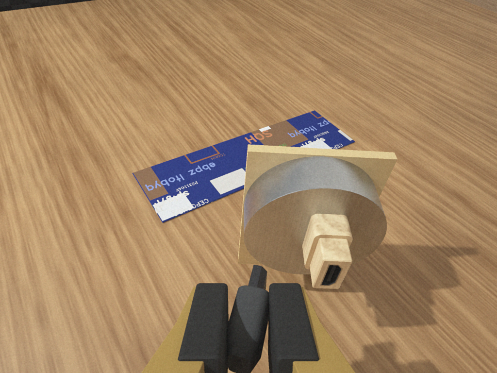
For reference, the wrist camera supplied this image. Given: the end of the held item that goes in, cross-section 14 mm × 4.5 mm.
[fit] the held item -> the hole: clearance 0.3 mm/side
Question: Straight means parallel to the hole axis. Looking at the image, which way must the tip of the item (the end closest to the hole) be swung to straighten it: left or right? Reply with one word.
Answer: left

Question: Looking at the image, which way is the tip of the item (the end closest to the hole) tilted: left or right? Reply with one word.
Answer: right

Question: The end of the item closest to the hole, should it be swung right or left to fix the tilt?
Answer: It should be swung left.

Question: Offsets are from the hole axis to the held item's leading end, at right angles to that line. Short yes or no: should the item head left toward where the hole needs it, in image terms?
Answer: No

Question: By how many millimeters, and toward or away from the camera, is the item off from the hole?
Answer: 20.3 mm toward the camera.

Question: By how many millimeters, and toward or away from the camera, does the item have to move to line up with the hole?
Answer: 20.3 mm away from the camera.

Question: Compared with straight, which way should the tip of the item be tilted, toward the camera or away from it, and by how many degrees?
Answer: Toward the camera, 6.2°
